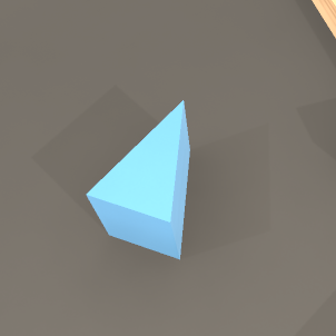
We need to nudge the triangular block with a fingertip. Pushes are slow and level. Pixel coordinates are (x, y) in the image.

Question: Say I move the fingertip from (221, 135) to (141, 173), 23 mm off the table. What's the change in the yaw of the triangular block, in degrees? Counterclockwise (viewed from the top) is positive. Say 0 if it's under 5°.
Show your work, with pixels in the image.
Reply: In the image, it goes mostly left.
The center of mass is at (154, 191). Projected to the push's height, it's at (153, 185).
The push's line passes above the center of mass.
Pushing left, above the center of mass, turns it counterclockwise.
Answer: 47
